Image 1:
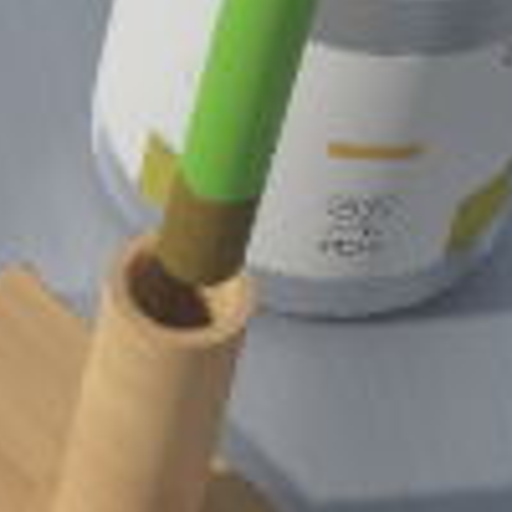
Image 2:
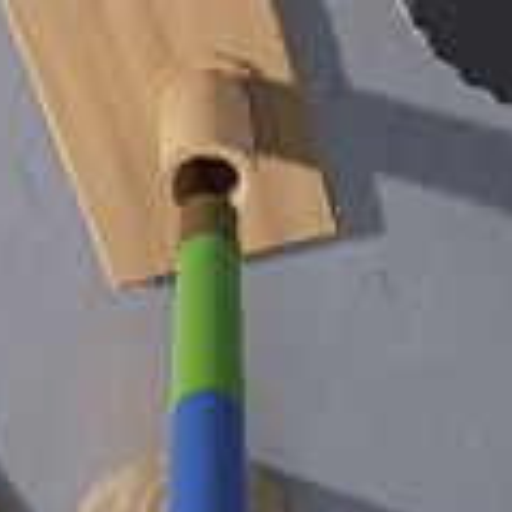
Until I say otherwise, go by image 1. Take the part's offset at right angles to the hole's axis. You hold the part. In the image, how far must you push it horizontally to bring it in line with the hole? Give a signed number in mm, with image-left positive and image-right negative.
+0.9 mm
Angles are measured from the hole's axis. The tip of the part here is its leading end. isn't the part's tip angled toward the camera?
no
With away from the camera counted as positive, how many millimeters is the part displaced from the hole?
-1.5 mm
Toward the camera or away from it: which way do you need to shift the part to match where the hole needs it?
Away
